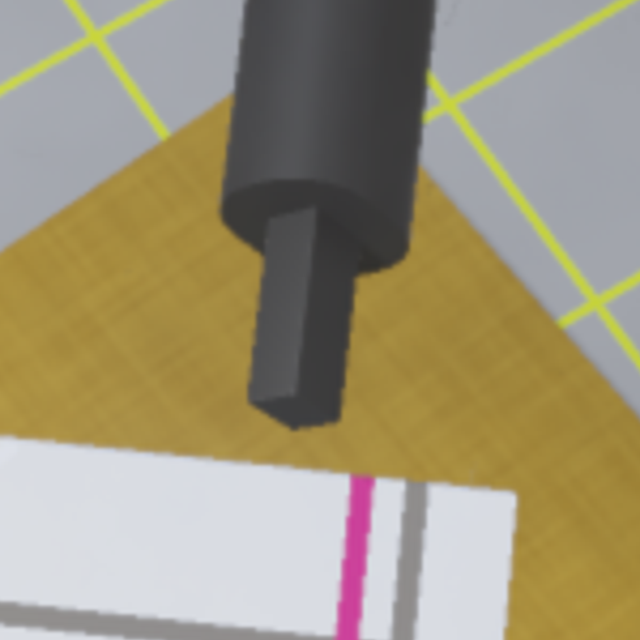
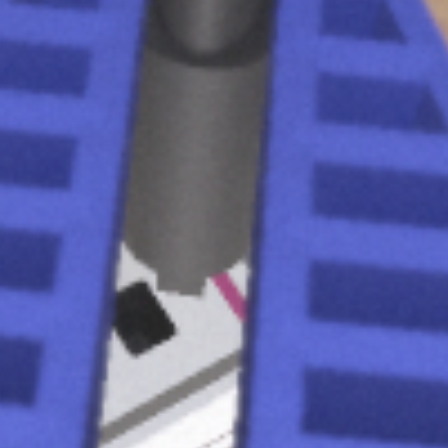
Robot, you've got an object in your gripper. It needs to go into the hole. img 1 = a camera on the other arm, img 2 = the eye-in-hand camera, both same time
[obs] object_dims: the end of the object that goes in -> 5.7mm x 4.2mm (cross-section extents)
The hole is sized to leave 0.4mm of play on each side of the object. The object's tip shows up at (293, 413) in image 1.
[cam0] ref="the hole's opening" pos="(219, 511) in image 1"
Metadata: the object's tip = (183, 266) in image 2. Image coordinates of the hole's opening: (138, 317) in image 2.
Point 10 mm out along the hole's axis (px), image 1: (234, 371)
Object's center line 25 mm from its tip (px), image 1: (333, 69)
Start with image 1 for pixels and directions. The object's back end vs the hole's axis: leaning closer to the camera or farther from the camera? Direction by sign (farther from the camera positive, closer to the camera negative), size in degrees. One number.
0
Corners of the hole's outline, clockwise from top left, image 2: (96, 302), (143, 277), (180, 333), (132, 359)
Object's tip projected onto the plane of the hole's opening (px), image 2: (181, 299)
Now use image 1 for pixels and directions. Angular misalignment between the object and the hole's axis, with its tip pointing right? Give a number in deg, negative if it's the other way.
-1
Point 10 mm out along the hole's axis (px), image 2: (139, 273)
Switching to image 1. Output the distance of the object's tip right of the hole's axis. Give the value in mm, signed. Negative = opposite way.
4
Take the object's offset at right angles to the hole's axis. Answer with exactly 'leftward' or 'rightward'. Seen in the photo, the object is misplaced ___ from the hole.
rightward
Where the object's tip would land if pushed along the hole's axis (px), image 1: (283, 516)
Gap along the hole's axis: 7 mm
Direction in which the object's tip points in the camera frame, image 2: [-0.06, 0.48, 0.88]
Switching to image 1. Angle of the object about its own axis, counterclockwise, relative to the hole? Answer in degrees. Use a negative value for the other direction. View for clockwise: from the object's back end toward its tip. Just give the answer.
-40
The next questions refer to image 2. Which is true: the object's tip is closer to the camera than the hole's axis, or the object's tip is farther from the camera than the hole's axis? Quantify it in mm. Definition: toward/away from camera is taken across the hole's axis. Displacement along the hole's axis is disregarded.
Farther, 2 mm
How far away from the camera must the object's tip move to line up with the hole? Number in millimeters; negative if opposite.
-2
